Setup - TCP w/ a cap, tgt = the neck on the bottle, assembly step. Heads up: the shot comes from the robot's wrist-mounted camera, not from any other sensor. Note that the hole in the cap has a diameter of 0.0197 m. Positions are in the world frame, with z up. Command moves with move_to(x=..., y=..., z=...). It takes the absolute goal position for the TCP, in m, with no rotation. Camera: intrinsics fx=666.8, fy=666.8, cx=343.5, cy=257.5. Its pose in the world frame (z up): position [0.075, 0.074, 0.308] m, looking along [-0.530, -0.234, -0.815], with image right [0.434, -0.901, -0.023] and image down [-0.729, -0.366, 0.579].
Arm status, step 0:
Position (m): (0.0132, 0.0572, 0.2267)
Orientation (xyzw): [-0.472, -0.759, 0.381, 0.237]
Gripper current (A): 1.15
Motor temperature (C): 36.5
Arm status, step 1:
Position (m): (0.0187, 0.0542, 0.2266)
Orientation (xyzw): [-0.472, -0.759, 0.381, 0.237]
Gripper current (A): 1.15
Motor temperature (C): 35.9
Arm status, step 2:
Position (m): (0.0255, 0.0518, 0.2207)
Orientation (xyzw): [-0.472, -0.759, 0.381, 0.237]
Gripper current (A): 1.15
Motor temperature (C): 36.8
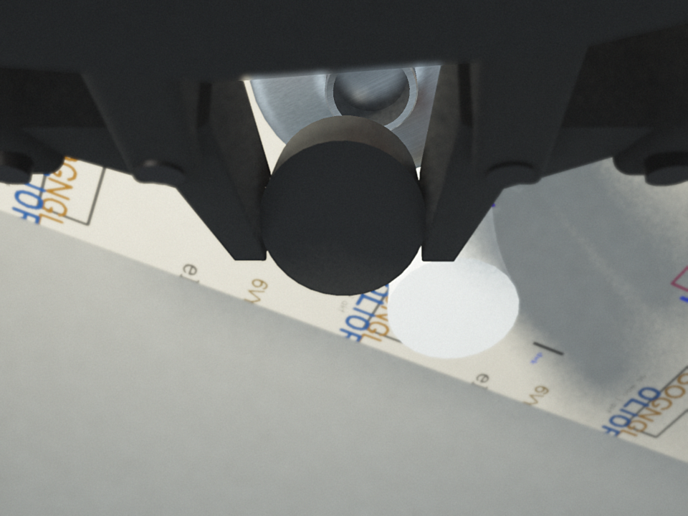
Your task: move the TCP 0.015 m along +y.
move_to(x=0.0255, y=0.0668, z=0.2207)
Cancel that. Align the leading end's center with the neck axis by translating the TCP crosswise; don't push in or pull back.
move_to(x=0.0295, y=0.0488, z=0.2207)
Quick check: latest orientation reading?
[-0.472, -0.759, 0.381, 0.237]
